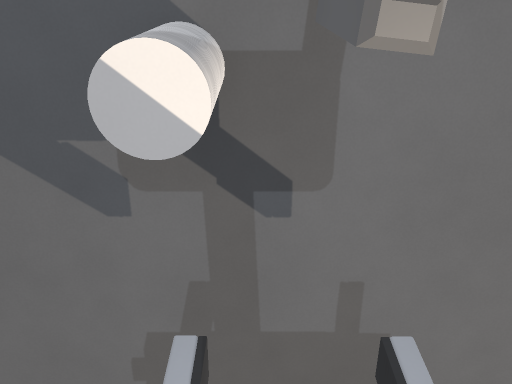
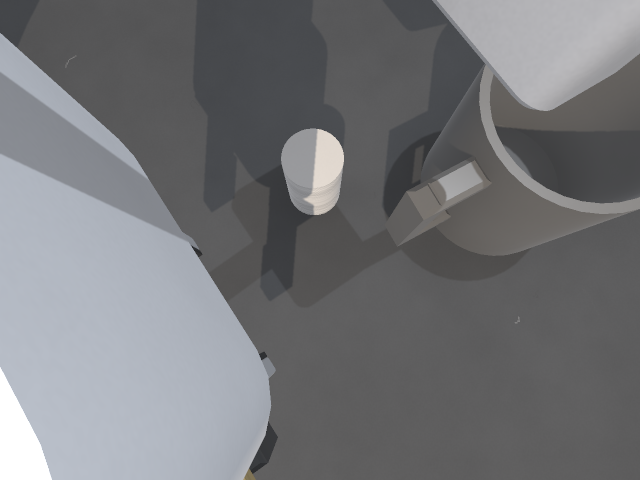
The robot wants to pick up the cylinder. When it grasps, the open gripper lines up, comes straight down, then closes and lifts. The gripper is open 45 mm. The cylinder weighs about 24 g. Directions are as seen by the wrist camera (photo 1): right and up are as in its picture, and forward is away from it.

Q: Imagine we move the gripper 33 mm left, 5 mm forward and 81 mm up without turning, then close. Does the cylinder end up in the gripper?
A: Yes

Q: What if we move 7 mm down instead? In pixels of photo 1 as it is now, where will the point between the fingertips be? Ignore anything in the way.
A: (292, 382)

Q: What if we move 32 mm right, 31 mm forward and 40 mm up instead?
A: (382, 201)
